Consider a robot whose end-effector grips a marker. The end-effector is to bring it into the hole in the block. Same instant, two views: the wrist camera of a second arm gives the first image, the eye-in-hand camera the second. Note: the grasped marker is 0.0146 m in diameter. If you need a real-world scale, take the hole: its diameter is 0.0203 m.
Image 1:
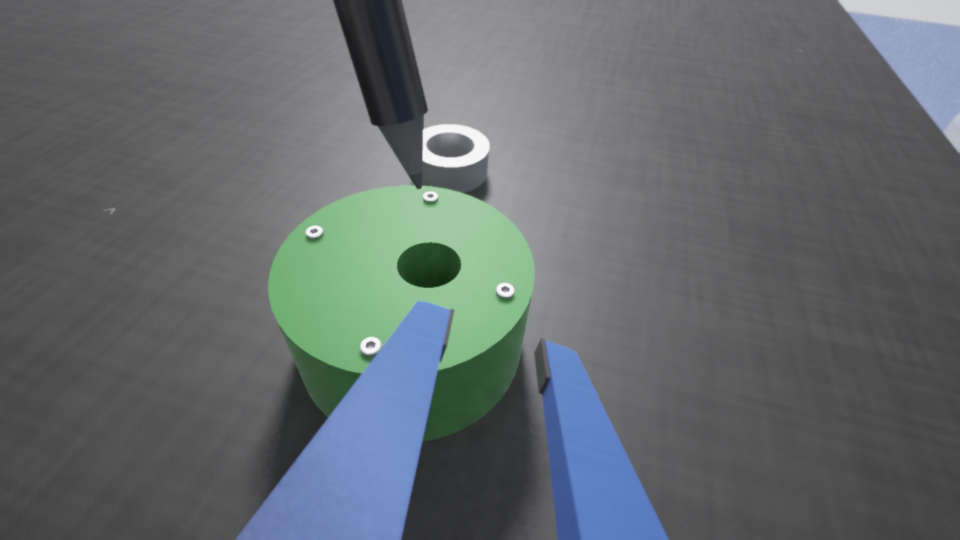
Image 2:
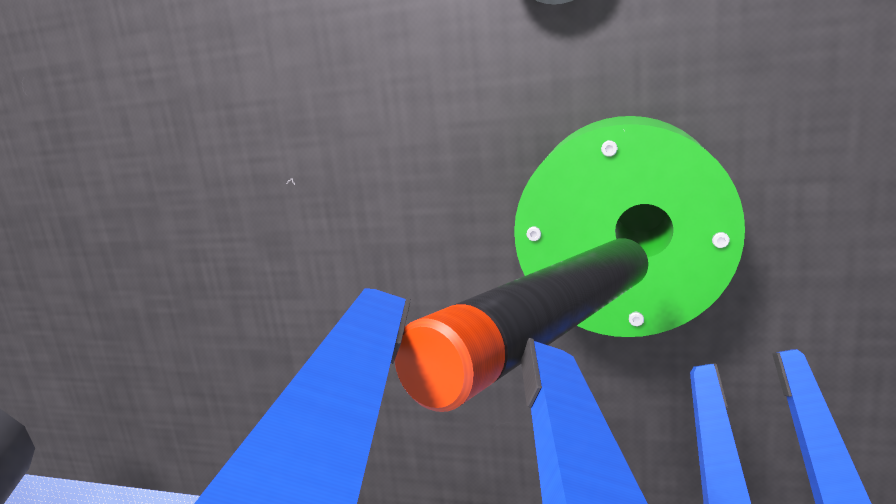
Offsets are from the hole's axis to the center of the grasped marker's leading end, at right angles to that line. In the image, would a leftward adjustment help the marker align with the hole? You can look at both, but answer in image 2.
No
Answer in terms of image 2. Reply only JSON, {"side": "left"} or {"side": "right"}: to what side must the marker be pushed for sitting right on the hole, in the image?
{"side": "right"}
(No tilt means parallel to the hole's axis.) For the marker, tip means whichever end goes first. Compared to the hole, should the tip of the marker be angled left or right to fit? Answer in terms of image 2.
Left.
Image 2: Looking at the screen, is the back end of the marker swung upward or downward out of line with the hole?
upward
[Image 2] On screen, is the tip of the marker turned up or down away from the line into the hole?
down
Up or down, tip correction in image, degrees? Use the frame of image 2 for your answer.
Up 7°
